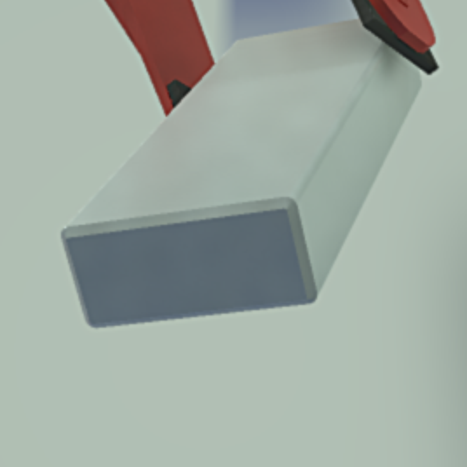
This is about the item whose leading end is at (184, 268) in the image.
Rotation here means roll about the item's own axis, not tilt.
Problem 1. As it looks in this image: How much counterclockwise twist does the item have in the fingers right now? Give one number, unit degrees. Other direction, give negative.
-27
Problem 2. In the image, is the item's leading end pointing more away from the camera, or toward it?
toward
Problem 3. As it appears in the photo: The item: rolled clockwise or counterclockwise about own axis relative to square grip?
clockwise
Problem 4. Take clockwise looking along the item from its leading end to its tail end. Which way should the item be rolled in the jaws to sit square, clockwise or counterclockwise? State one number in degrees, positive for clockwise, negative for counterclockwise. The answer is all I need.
-27
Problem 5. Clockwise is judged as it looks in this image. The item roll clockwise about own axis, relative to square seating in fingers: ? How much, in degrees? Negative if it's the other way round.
27
